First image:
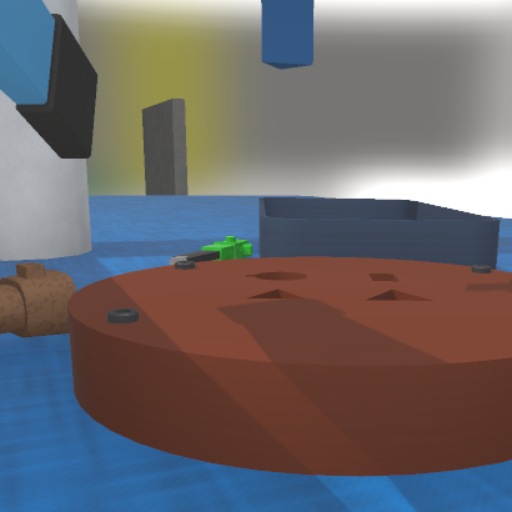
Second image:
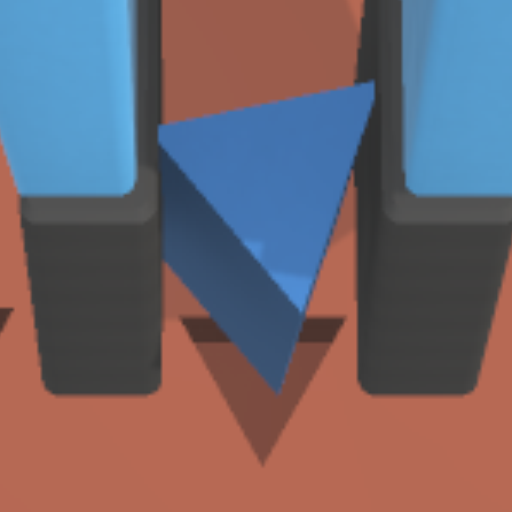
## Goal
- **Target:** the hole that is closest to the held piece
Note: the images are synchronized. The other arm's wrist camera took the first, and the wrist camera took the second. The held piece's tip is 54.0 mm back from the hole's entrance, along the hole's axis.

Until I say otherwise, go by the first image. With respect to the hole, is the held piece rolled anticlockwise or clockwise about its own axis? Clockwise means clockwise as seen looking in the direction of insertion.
Anticlockwise
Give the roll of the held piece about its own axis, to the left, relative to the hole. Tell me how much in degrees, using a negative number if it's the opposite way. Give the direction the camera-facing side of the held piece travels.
-11
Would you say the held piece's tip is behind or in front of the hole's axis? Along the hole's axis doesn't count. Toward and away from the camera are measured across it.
Behind
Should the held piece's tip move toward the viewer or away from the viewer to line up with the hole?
Toward
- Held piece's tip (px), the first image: (285, 65)
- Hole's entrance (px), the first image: (277, 295)
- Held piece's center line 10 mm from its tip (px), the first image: (285, 19)
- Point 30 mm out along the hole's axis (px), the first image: (277, 171)
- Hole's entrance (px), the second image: (262, 367)
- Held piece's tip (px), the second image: (258, 289)
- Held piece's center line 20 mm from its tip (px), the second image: (267, 231)
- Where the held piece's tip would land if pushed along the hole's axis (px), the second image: (242, 390)
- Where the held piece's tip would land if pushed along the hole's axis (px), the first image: (284, 293)
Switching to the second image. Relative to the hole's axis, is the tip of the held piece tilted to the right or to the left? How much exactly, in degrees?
0 degrees
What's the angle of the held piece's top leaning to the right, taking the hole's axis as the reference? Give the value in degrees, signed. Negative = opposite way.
0
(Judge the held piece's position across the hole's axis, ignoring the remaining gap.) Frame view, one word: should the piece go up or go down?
up
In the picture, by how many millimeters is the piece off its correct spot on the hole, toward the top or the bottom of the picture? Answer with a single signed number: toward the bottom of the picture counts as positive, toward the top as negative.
+2 mm
